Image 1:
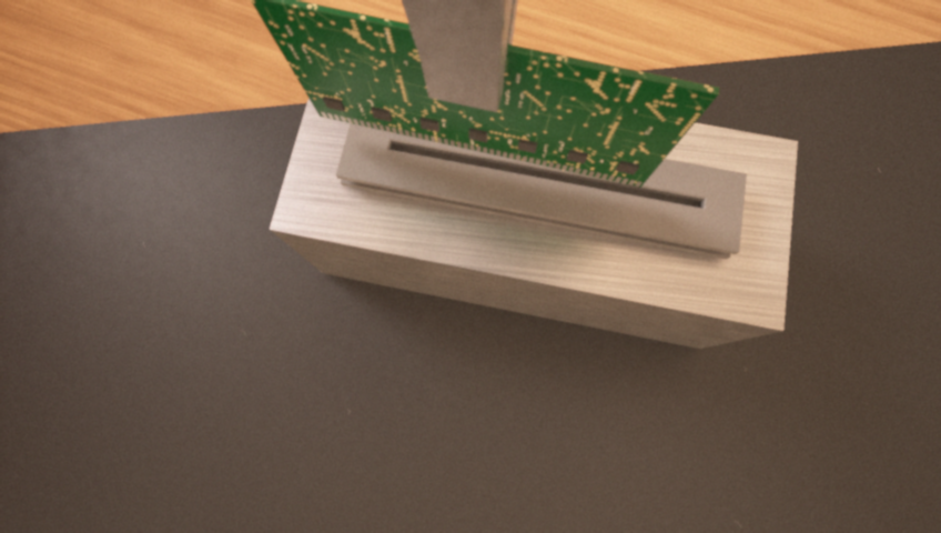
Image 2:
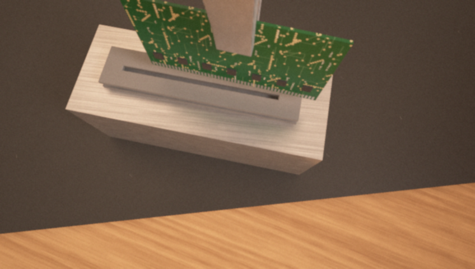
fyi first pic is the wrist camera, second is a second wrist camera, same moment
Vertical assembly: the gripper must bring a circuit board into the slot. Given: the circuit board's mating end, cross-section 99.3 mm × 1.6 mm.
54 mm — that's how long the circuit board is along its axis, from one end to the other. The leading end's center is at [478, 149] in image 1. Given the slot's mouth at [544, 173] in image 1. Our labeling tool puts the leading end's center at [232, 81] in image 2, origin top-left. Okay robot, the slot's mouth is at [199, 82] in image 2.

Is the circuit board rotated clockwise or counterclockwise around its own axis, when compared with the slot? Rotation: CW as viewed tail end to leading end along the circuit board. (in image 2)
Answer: Clockwise

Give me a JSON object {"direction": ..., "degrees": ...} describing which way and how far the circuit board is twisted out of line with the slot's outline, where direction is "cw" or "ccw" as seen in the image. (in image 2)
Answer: {"direction": "cw", "degrees": 2}

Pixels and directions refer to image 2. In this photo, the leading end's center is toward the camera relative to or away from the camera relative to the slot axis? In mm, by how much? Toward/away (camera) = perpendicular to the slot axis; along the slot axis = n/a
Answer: Toward, 7.1 mm

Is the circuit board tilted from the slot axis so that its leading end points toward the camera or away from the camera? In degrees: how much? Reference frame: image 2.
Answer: Toward, 1°

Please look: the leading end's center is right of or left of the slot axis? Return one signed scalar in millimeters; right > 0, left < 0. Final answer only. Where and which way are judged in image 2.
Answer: +20.2

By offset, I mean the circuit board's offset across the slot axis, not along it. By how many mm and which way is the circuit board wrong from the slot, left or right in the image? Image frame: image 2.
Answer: 20.2 mm right
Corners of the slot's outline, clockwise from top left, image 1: [394, 140], [701, 197], [700, 207], [391, 149]
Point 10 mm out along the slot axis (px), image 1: [548, 160]
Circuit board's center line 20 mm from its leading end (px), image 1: [478, 118]
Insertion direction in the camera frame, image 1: [0.01, 0.23, 0.97]
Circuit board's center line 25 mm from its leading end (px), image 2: [232, 57]
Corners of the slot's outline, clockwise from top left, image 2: [125, 65], [277, 94], [276, 99], [123, 70]
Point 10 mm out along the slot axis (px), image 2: [197, 74]
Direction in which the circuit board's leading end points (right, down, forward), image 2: [-0.01, 0.30, 0.95]
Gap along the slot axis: 9.4 mm
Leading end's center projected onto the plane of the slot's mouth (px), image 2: [233, 88]
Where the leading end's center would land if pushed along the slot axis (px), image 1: [477, 162]

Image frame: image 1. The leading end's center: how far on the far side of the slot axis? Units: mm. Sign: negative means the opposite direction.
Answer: +0.4
